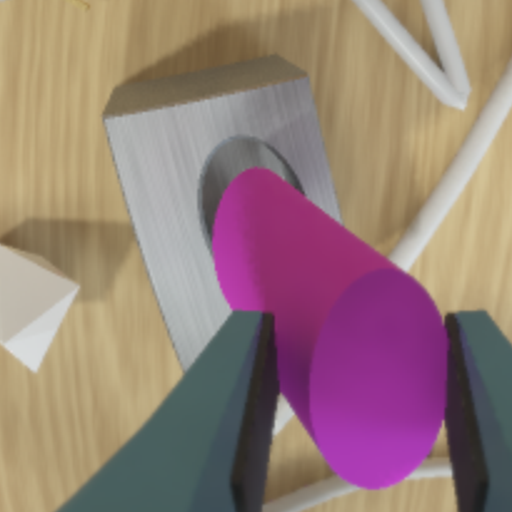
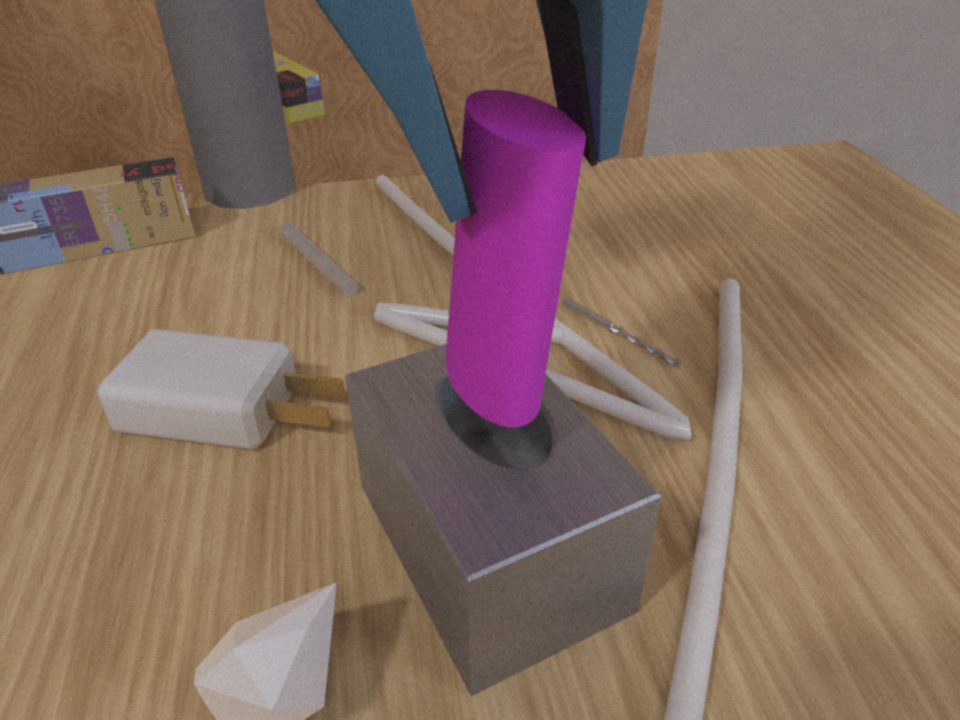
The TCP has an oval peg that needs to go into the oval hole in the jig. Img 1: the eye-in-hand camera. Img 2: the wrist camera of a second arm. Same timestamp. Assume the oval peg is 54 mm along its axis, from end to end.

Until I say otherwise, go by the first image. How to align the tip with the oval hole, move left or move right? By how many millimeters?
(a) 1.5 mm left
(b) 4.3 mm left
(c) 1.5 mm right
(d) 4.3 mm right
c
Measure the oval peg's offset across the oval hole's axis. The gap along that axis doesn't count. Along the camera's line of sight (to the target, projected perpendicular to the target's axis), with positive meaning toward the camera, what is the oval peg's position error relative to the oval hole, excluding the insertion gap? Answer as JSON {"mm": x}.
{"mm": -1.3}
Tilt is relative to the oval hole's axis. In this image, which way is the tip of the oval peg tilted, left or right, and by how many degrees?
Left, 7 degrees
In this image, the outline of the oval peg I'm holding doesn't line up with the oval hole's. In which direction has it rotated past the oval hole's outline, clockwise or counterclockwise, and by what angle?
Clockwise, 11°.
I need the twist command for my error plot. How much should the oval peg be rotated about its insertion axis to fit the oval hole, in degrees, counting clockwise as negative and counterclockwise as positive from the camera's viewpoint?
11°
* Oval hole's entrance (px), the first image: (256, 222)
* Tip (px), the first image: (260, 250)
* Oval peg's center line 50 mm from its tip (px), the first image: (369, 375)
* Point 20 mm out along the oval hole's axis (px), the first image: (273, 258)
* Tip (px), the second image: (491, 375)
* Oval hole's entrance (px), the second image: (493, 411)
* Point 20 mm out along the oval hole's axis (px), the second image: (493, 337)
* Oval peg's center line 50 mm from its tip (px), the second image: (520, 139)
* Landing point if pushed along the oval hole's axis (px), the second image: (491, 417)
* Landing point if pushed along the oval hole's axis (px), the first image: (252, 229)
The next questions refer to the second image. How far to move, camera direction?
1.9 mm away from the camera.
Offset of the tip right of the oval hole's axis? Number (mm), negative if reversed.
-0.4
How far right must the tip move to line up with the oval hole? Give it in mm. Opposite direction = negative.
0.4
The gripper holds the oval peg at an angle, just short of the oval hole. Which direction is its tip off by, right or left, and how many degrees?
Left, 6 degrees
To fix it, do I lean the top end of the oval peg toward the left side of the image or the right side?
Left side
